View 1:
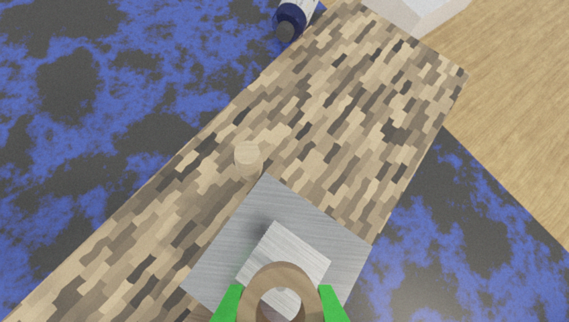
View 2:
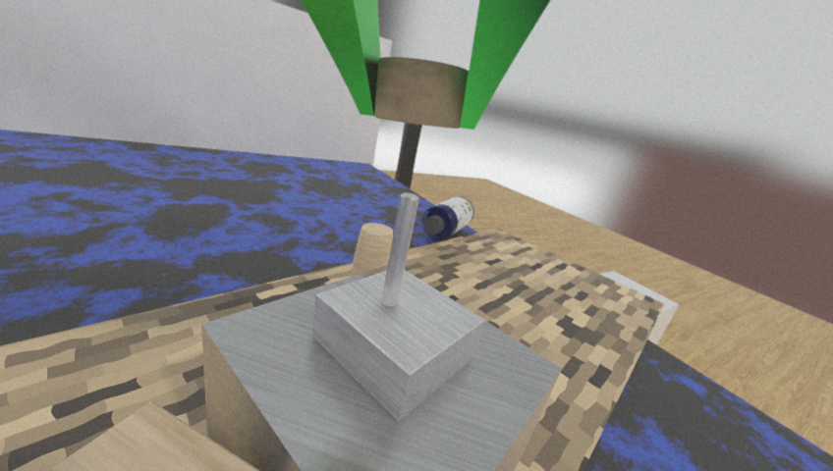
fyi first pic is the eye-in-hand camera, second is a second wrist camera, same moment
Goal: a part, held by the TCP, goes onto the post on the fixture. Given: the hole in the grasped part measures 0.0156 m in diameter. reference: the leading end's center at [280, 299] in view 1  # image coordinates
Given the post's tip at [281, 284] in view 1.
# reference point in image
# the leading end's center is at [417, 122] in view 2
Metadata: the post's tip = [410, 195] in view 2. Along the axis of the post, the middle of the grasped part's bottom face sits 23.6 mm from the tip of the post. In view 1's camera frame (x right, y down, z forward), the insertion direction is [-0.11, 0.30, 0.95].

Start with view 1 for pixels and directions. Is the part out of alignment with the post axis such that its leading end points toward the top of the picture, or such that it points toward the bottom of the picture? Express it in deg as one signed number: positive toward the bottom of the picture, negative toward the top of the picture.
0
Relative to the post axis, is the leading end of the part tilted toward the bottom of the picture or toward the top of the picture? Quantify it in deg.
0 degrees
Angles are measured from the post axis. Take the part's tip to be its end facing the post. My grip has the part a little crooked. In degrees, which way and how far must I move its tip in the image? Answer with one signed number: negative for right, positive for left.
4°
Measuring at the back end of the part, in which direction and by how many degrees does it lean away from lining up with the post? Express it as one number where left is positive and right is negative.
+4°
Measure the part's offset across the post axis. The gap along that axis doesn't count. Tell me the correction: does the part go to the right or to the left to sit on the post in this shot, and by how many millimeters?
To the right, 2 millimeters
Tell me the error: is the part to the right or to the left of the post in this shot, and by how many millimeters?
To the left, 2 millimeters
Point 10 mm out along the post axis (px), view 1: [283, 290]
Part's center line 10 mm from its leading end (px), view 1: [280, 308]
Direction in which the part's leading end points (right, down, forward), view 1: [-0.03, 0.31, 0.95]
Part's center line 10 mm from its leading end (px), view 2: [421, 88]
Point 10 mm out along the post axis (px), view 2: [415, 166]
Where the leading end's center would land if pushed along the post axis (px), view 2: [404, 194]
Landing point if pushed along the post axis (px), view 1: [277, 284]
